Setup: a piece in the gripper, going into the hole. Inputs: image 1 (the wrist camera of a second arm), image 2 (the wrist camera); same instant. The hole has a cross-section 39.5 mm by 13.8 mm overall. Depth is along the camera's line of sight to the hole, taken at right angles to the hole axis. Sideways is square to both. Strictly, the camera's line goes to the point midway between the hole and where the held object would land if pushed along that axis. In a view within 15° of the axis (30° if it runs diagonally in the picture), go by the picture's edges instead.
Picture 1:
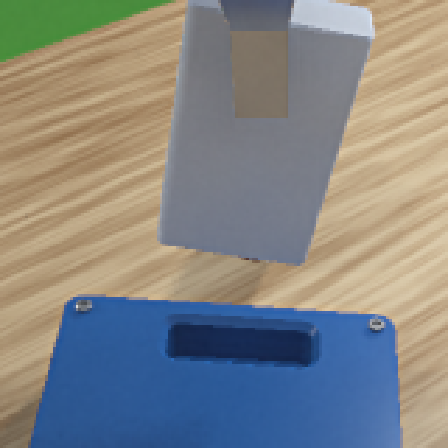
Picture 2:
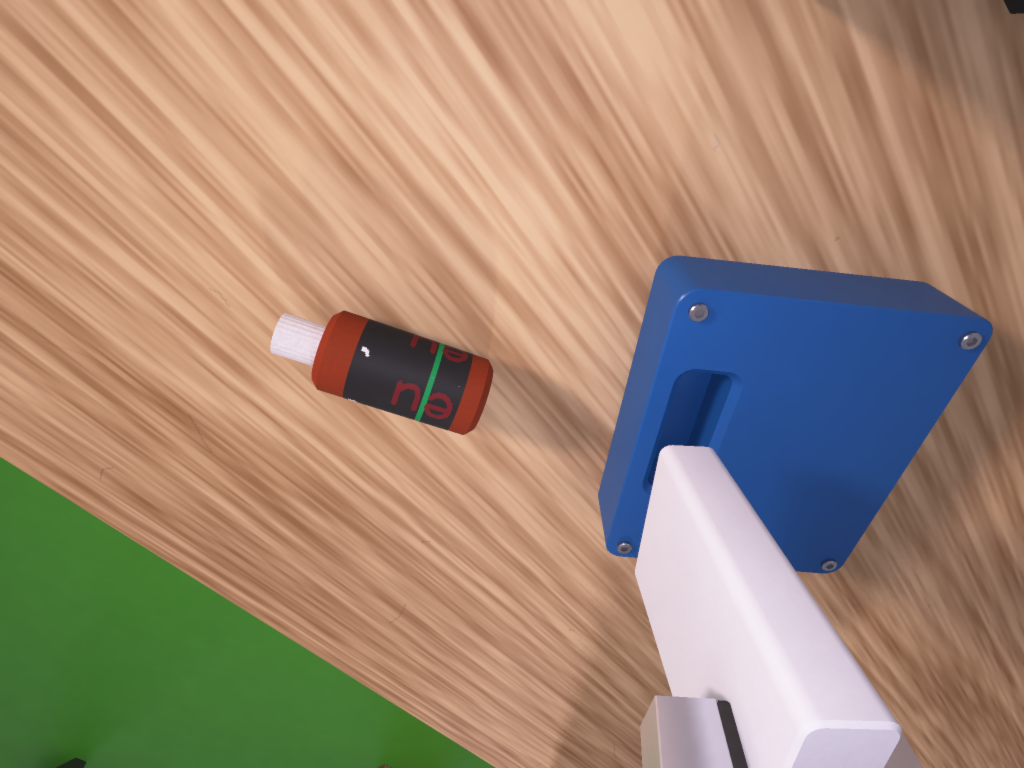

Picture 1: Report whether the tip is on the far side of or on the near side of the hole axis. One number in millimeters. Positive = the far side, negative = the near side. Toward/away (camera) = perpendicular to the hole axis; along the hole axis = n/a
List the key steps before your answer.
Picture 1: tip at [231, 240], hole at [239, 340]
Picture 2: tip at [672, 515], hole at [689, 438]
Let g be the gap along the axis, d the offset away from picture 1's camera, and s the offset to the right in picture 1
s ≈ -3.0 mm
In picture 1 it looks 25.1 mm out along the axis: 0.7 g + 0.71 d + 0.01 s = 25.1
In picture 2 it looks 15.2 mm out along the axis: 0.66 g - 0.38 d - 0.65 s = 15.2
Solving: g = 25.8 mm, d = 10.0 mm
=> 10.0
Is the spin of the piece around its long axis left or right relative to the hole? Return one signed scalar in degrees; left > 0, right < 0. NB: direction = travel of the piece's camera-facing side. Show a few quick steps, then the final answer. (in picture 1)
Across its tip, its midline runs from [159, 229] to [302, 251]
Matched to the hole, that would run from [159, 227] to [302, 253]
So it's rolled about 2° right
=> -2
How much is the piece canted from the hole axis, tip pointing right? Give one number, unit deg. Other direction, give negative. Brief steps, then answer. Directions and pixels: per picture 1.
Tip at [231, 240]
30 mm back along its center line: [253, 141]
If it were straight, that would be at [234, 137]
The difference has a component of 18.5 px right
At about 4.35 px/mm, that's 18.5 / 4.35 = 4.3 mm
Its rear end leans asin(4.3 / 30) = 8° that way, so its tip points left
=> -8
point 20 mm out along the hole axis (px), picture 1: [242, 284]
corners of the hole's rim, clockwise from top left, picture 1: [169, 317], [313, 326], [312, 363], [164, 353]
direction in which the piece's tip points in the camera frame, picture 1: [-0.18, 0.58, 0.79]
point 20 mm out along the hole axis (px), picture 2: [710, 491]
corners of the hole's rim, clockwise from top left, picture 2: [684, 374], [738, 380], [693, 494], [647, 490]
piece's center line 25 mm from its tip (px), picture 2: [709, 597]
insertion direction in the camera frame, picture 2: [0.02, -0.54, 0.84]
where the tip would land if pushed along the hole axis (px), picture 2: [650, 445]
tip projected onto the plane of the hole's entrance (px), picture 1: [229, 313]
